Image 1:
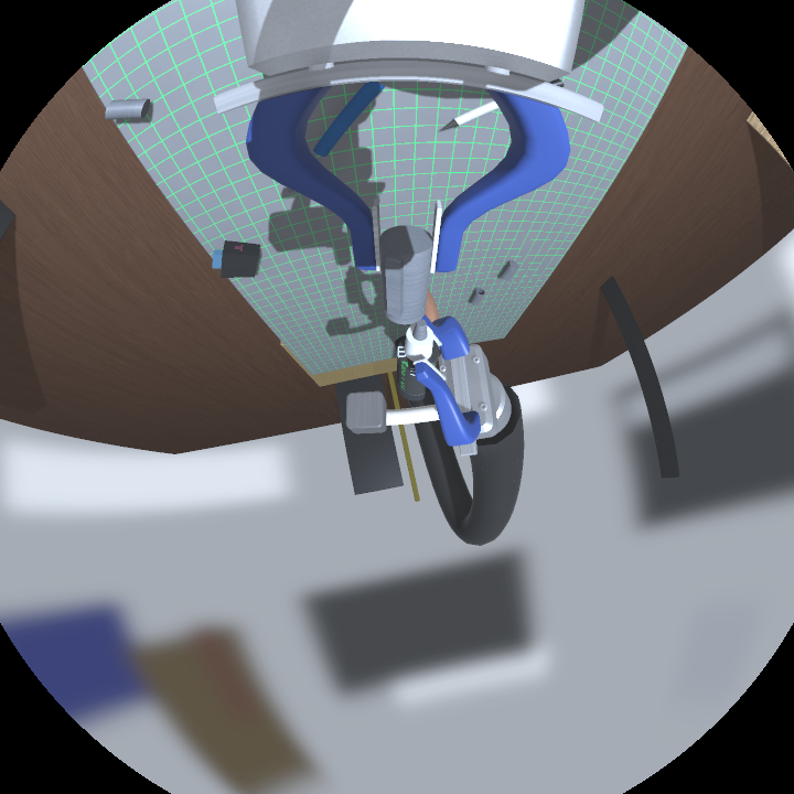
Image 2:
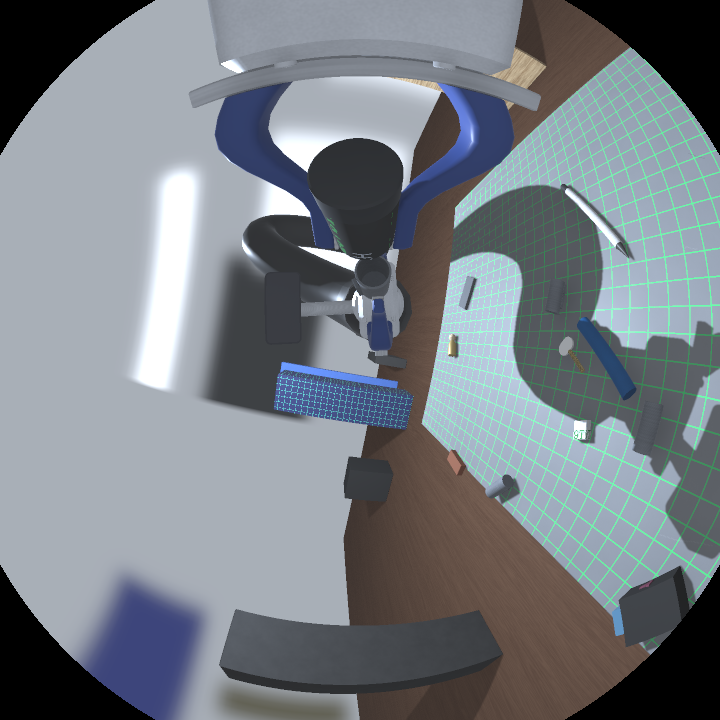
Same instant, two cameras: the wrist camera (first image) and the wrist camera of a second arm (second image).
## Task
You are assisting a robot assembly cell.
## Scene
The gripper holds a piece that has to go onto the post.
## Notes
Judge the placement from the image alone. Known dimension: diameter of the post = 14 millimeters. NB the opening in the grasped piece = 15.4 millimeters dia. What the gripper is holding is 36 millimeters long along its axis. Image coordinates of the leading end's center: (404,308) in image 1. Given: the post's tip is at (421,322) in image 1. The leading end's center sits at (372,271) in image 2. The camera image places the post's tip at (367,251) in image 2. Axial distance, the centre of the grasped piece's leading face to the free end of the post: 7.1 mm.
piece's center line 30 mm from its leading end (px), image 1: (406,252)
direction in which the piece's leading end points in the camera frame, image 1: [0.01, 0.40, 0.92]
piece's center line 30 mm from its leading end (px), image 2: (374,283)
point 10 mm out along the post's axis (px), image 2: (368,258)
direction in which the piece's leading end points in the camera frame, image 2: [-0.08, 0.09, -0.99]
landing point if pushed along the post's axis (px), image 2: (372,267)
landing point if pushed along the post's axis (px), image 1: (404,319)

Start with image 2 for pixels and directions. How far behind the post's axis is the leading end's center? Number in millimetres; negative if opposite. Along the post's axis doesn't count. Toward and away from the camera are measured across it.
-7

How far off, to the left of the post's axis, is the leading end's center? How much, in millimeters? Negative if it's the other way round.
-1
